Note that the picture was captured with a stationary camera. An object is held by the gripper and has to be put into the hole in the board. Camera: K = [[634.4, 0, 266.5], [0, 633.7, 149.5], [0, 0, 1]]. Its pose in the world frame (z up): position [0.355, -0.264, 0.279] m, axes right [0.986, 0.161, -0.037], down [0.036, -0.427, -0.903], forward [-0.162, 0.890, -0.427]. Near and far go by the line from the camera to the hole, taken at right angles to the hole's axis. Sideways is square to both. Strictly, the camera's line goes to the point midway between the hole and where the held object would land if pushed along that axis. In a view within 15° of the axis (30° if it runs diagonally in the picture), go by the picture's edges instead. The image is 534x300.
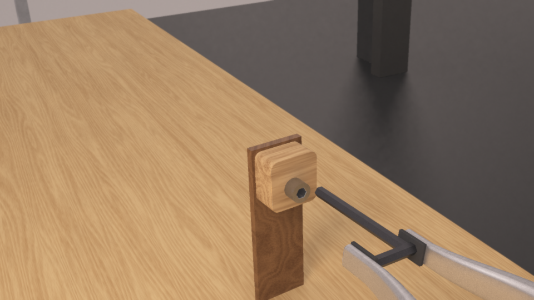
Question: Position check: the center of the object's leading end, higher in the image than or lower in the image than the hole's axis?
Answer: Higher
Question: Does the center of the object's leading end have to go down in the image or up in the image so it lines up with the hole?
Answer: Down
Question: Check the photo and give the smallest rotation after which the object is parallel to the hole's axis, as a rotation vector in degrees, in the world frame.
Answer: [0, 0, 0]
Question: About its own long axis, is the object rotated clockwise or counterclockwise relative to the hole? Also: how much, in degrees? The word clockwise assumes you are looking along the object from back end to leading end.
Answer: Can't tell exactly from this view: probably between 14 degrees clockwise and 16 degrees counterclockwise. I'd look again from closer, or from another side.
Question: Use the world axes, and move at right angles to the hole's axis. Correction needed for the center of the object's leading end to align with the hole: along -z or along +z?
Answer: -z
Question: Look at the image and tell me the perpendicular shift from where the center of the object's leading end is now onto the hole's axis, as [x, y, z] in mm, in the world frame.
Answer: [-2.2, -1.9, -6.5]
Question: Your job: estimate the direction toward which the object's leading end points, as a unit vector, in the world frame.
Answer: [-0.66, 0.75, 0.00]
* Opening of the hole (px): (301, 193)
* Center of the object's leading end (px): (318, 191)
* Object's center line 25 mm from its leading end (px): (345, 209)
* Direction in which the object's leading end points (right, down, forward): [-0.53, -0.35, 0.78]
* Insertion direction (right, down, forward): [-0.53, -0.35, 0.78]
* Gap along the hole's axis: 1.3 cm
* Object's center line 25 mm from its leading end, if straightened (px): (345, 209)
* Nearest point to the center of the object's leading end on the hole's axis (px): (314, 202)
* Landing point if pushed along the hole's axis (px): (305, 182)
